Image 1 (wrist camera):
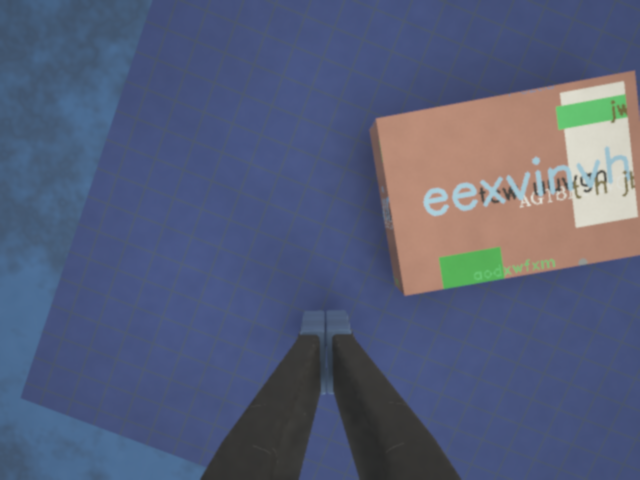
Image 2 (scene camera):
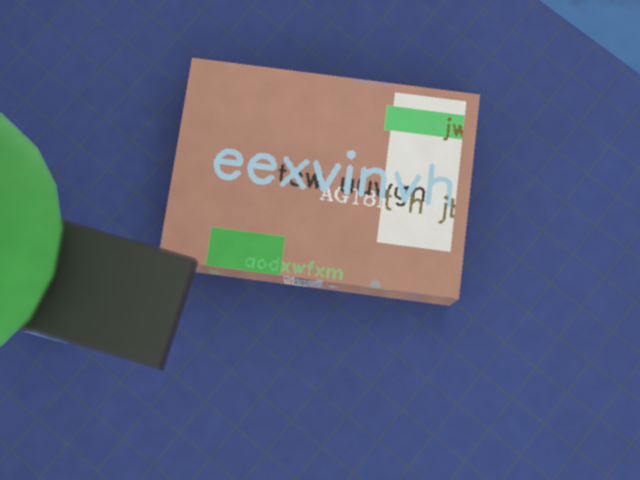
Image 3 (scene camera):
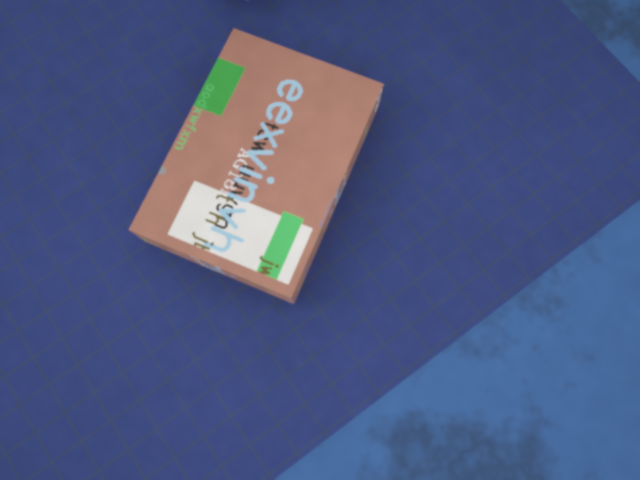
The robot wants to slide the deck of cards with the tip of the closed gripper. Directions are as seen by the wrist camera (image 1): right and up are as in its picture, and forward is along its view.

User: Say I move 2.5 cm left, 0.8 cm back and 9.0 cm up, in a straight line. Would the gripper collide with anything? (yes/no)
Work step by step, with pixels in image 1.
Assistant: Path of the gripper's tip: (325, 337) to (262, 113)
Height above the table: 0.5 cm to 0.5 cm
Nothing is in the way.
Answer: no

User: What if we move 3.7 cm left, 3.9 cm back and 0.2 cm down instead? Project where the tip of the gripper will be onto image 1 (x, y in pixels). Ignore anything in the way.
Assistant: (204, 378)

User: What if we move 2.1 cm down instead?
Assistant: (325, 390)
